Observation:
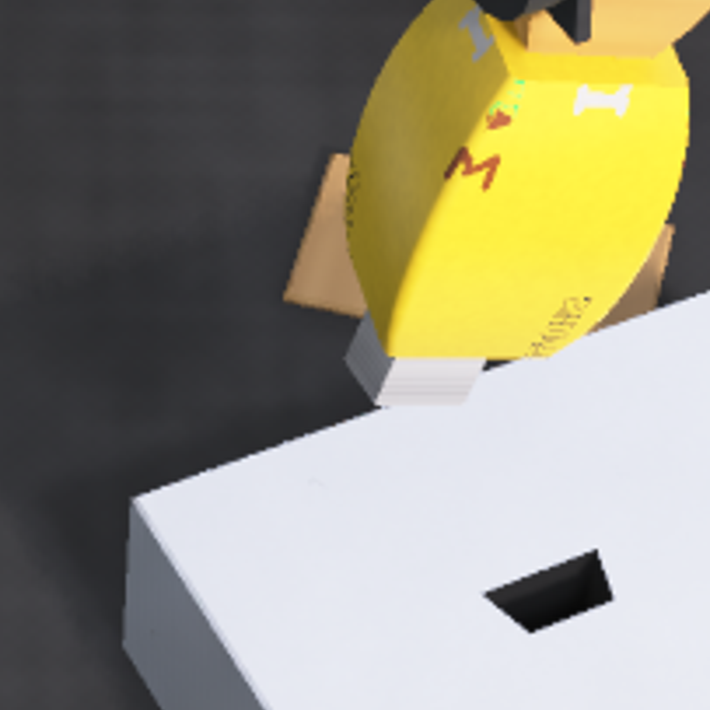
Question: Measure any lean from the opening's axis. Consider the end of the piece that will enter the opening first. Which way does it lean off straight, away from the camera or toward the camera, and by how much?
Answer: Toward the camera, 3°
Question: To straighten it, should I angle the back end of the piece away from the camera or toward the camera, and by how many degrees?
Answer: Toward the camera, 3 degrees
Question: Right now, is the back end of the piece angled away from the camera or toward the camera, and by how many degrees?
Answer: Away from the camera, 3 degrees
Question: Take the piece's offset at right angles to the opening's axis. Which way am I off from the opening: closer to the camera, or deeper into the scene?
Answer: Closer to the camera.
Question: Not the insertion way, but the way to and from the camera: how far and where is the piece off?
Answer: 3.5 mm too close to the camera
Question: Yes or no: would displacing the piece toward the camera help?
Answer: No
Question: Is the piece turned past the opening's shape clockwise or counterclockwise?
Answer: clockwise
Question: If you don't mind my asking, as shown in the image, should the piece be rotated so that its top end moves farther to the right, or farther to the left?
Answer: Its top end should move 12° farther to the left.
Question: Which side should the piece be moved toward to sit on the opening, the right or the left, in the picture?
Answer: right
